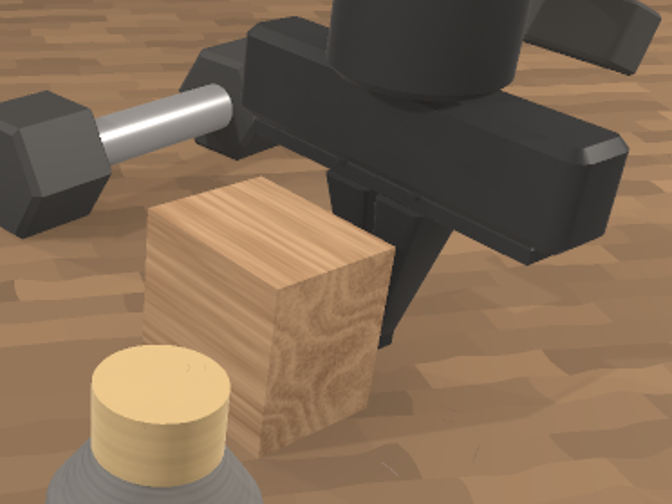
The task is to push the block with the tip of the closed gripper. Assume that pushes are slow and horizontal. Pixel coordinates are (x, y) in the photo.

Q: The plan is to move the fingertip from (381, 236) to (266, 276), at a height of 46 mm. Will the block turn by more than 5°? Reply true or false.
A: false
